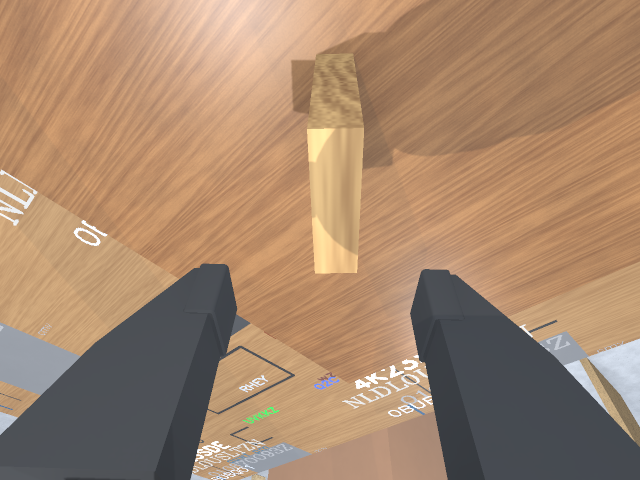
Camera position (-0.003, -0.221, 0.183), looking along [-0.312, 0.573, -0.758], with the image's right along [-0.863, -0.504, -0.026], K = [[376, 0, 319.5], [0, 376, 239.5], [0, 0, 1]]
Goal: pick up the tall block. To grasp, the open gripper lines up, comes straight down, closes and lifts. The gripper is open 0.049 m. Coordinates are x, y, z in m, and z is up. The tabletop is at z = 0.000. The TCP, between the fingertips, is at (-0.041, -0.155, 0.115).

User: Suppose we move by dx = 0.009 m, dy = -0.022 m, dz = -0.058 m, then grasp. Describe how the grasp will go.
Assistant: It's held firmly, and lifts cleanly.

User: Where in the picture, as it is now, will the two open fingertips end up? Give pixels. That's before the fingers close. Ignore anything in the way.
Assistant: (266, 118) and (407, 121)

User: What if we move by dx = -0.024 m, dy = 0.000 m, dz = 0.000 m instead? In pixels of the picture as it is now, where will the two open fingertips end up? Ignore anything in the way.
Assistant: (309, 316) and (478, 320)

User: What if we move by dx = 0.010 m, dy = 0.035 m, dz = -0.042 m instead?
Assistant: (199, 250) and (321, 253)

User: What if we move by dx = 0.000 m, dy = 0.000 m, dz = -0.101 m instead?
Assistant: (276, 128) and (379, 130)

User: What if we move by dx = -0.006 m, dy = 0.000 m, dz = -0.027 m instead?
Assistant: (266, 233) and (415, 236)
